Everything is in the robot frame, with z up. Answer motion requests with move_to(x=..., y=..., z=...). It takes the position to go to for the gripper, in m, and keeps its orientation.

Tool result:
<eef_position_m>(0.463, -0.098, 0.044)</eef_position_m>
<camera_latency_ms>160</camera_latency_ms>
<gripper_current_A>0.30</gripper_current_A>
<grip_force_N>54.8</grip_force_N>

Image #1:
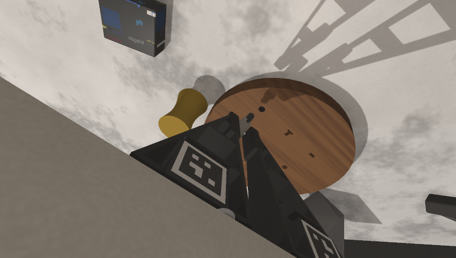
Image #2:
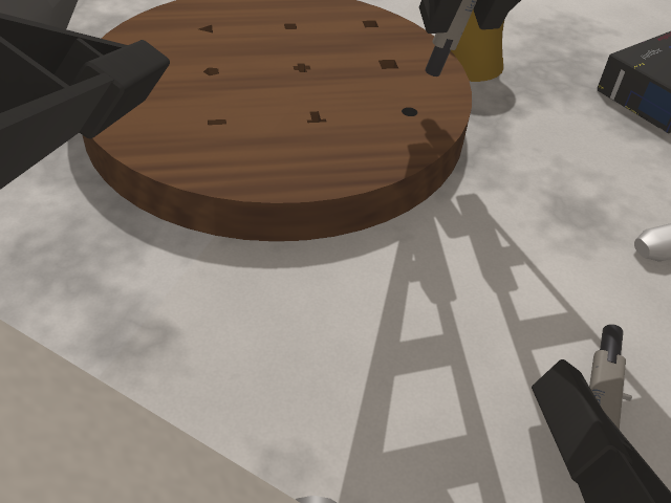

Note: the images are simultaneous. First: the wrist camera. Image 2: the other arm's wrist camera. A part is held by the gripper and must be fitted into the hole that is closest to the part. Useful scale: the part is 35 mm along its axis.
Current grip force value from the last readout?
54.8 N

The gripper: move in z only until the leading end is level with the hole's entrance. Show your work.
Now at (0.463, -0.098, 0.044)
Move by (0.000, 0.000, -0.012)
x: 0.463 + 0.000 = 0.463
y: -0.098 + 0.000 = -0.098
z: 0.044 - 0.012 = 0.032
=> move_to(x=0.463, y=-0.098, z=0.032)
